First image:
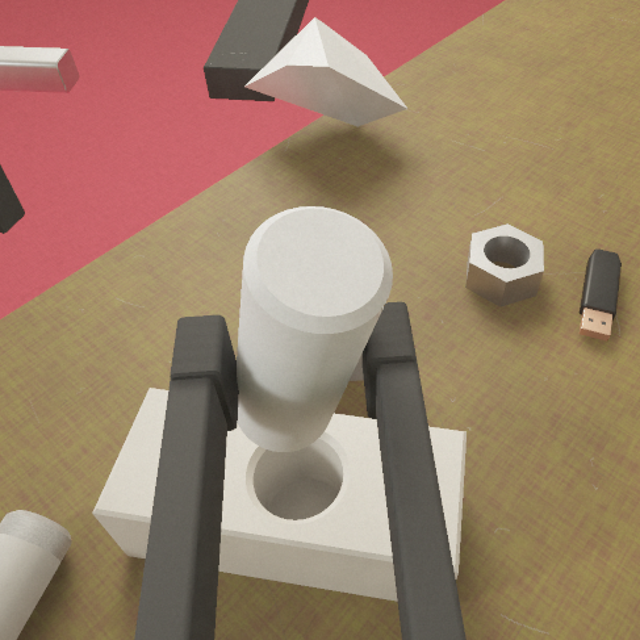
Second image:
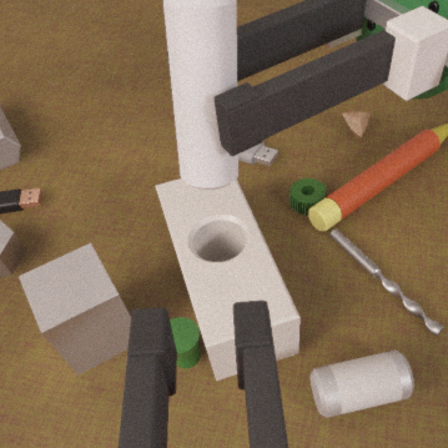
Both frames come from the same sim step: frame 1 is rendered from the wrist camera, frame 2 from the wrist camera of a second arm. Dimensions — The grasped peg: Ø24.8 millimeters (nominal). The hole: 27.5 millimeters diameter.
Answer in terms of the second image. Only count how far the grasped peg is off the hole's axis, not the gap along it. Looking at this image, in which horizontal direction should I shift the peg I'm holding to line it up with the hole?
To the left.

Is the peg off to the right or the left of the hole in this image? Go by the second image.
The right

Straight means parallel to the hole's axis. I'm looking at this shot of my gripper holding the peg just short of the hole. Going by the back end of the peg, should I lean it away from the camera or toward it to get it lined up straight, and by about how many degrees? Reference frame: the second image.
Toward the camera, 15°

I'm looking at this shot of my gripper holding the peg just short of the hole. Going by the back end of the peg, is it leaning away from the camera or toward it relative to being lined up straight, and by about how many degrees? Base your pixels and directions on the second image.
Away from the camera, 15°

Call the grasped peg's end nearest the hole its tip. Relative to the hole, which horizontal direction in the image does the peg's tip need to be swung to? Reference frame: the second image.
Right

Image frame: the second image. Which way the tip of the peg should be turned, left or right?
It should be turned to the right.
